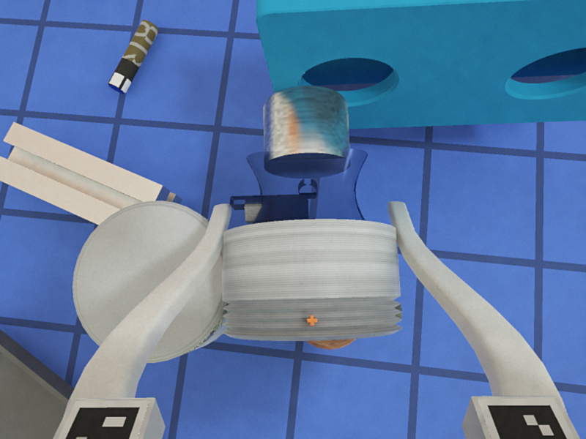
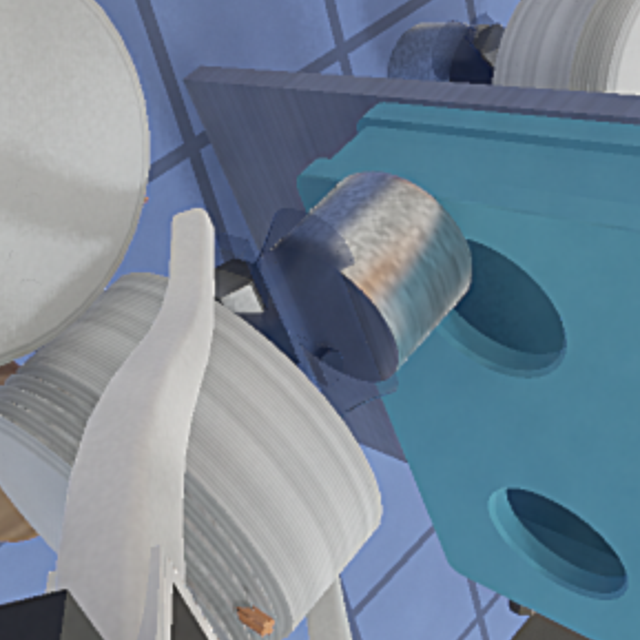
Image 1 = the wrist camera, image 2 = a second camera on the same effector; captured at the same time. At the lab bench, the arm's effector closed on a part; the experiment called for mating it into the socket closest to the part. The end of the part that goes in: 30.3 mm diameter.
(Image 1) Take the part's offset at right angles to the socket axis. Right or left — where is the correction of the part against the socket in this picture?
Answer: Right
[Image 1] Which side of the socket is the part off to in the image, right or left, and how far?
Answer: Left, 14.6 mm
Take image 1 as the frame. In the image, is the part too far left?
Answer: Yes
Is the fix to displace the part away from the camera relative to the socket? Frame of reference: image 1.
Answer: No
